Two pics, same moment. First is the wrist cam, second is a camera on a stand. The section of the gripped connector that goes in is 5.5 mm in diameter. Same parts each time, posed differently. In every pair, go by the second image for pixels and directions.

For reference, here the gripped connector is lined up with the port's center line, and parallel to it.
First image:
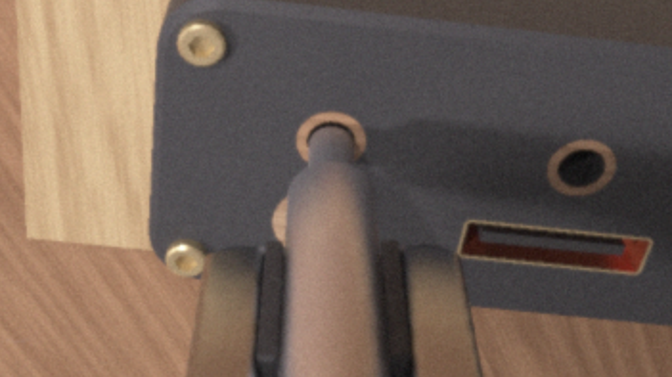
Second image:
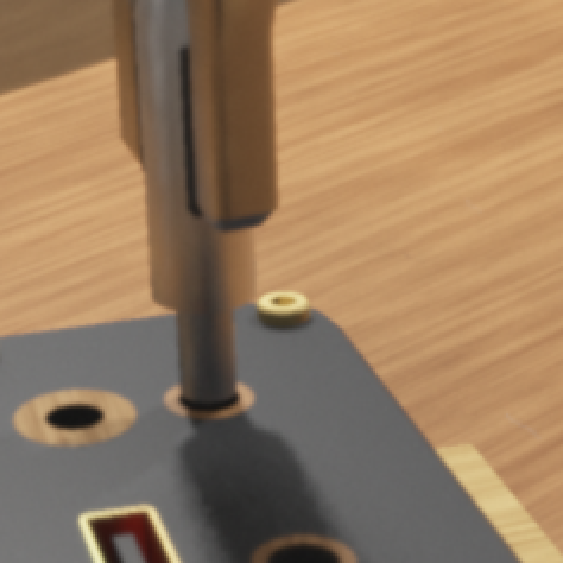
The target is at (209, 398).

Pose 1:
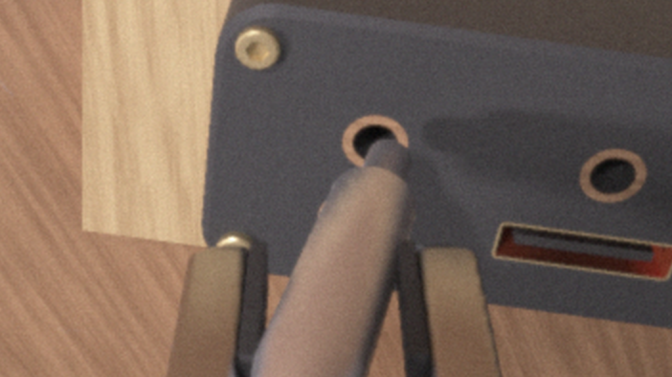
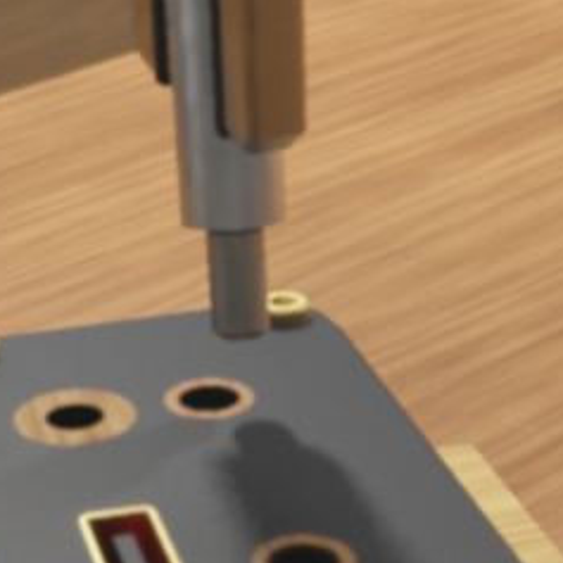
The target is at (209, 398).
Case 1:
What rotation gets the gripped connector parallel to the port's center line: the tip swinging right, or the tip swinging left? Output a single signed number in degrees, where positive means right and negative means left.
-1
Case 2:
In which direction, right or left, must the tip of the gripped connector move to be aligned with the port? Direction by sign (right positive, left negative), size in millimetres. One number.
-3
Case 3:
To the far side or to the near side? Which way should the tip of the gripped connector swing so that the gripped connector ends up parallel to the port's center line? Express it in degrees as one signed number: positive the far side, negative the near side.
12
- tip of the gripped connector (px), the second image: (241, 336)
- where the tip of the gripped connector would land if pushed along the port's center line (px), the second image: (244, 401)

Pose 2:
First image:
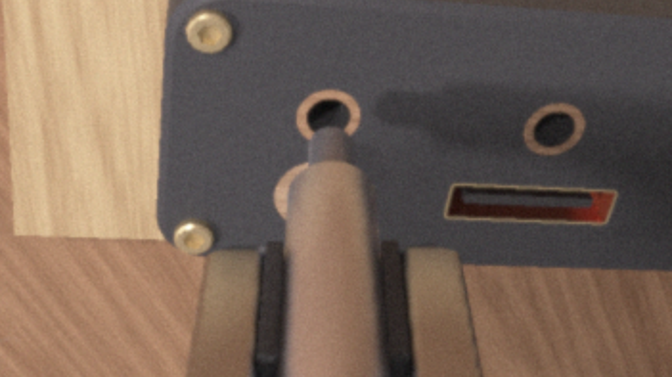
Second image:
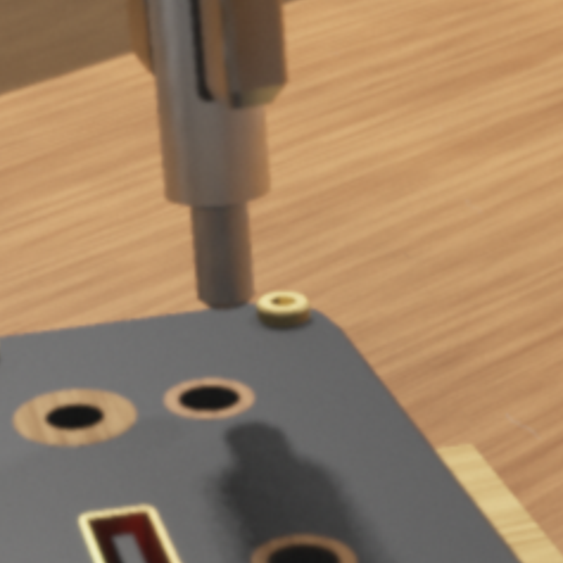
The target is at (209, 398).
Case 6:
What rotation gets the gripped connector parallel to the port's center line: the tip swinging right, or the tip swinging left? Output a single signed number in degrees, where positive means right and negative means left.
-2
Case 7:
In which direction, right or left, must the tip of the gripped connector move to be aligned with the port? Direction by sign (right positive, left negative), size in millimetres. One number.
-2
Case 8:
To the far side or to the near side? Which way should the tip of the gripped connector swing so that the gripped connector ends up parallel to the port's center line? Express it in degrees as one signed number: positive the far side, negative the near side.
6
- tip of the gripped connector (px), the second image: (226, 303)
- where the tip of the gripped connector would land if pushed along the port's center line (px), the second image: (230, 391)

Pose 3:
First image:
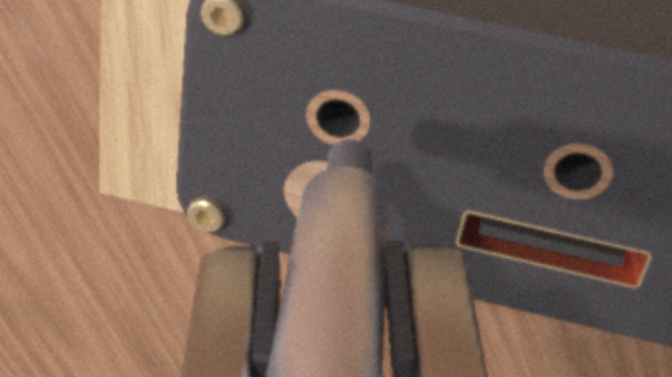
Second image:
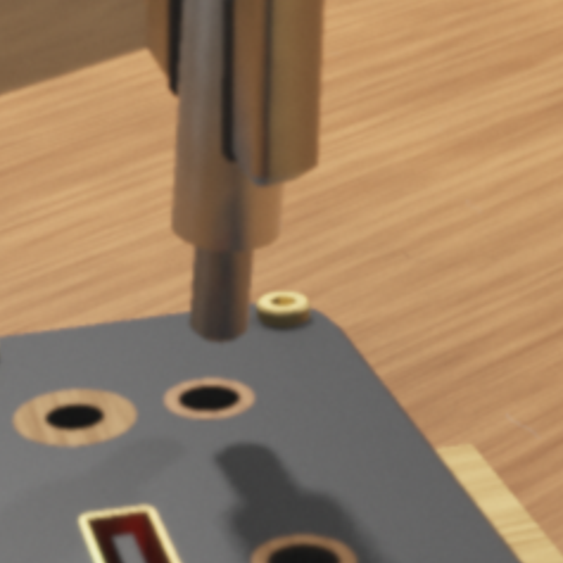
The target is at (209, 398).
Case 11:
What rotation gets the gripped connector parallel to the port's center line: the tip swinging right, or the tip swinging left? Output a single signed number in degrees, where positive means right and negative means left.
6
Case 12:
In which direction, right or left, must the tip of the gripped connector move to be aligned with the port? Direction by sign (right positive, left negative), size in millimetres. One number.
-1
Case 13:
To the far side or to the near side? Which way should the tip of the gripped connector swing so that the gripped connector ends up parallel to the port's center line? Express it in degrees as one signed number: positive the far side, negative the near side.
-5
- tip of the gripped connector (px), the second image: (218, 332)
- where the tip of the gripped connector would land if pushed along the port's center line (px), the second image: (221, 412)

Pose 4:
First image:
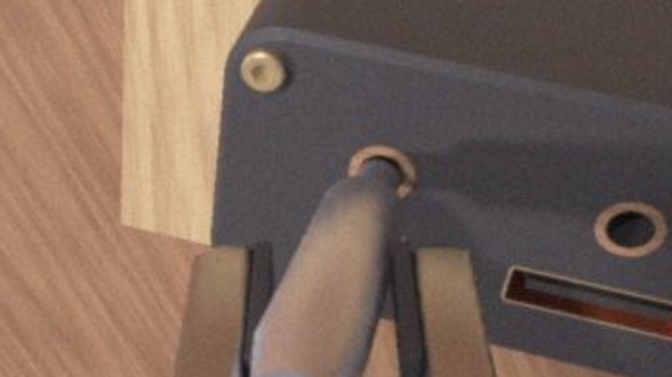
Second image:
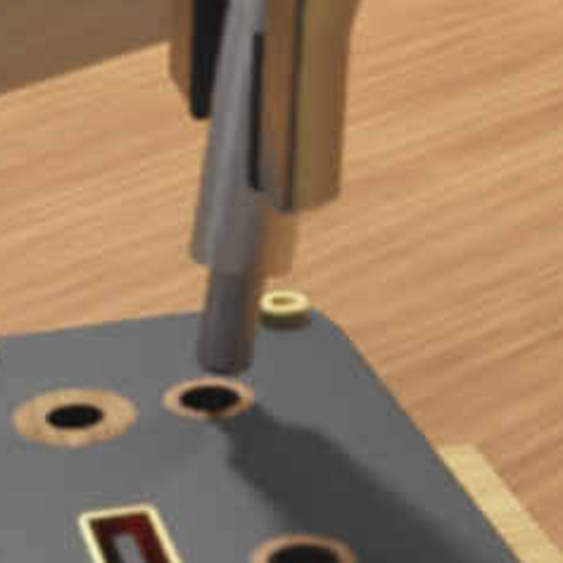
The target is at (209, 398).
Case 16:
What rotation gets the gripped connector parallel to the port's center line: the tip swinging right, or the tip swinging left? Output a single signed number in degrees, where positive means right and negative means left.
12
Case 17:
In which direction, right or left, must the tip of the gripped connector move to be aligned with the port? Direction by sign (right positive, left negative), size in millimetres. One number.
-1
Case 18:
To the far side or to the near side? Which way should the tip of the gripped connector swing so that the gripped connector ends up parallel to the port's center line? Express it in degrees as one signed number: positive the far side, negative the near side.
6
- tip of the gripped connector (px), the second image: (221, 369)
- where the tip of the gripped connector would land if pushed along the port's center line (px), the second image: (222, 395)

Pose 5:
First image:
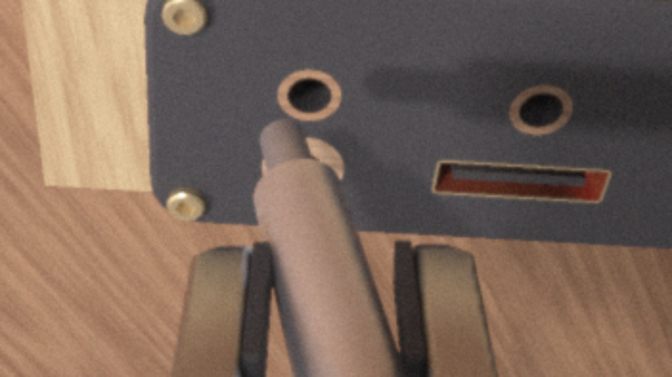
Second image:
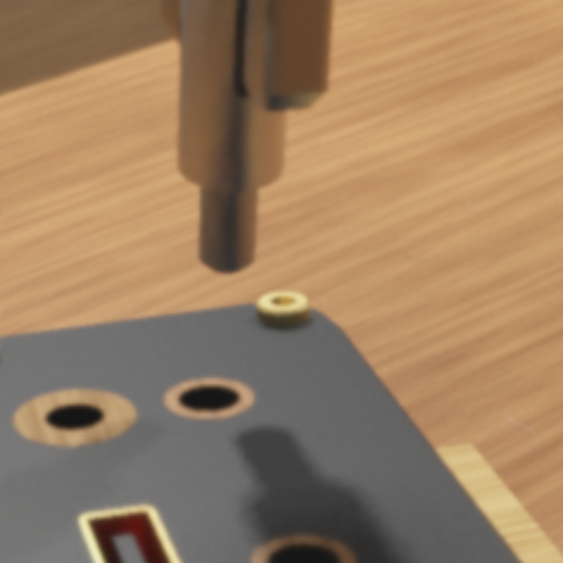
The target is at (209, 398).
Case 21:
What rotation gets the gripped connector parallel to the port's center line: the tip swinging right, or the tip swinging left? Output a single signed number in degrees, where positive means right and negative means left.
4
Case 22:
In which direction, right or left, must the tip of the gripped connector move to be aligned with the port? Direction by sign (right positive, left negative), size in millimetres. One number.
-2
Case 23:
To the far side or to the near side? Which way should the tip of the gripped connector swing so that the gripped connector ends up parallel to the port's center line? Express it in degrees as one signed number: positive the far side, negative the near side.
-11
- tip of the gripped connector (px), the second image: (226, 263)
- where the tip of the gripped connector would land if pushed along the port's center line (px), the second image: (231, 378)
